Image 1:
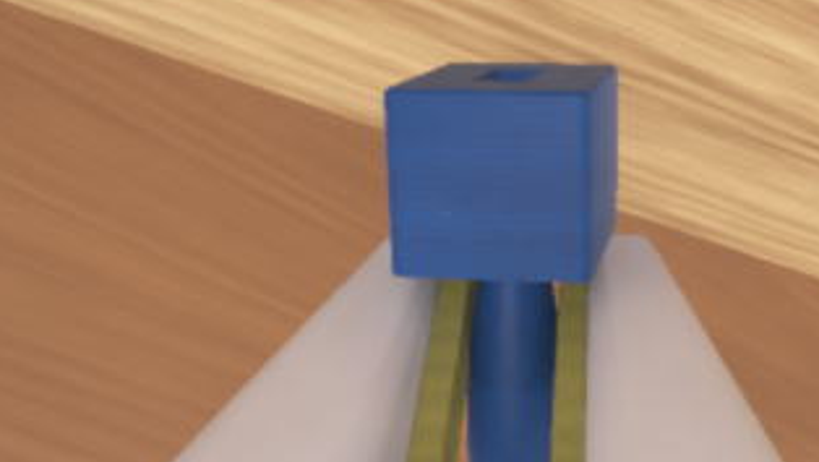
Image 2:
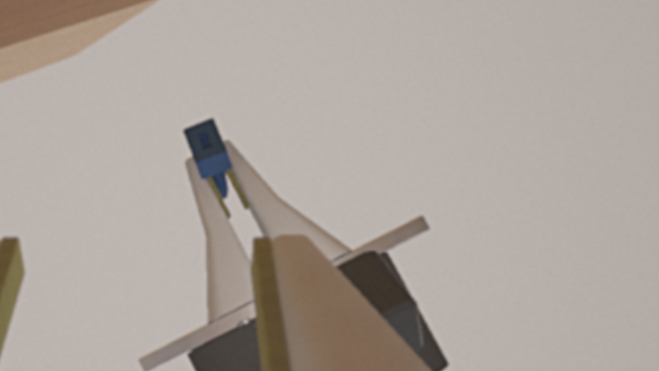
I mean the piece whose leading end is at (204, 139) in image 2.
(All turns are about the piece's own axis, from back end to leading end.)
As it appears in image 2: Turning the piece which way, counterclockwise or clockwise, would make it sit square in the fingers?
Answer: counterclockwise
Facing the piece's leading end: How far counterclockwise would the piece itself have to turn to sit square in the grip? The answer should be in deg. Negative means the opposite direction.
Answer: +7
